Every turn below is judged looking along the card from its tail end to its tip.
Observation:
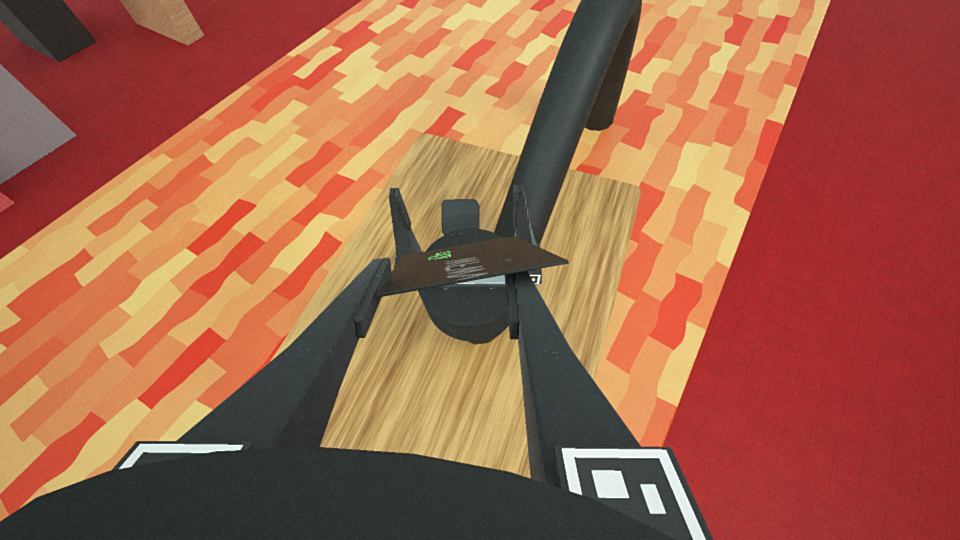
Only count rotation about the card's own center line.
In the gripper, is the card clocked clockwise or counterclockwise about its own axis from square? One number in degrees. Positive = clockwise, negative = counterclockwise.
-10
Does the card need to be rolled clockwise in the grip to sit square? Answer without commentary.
yes
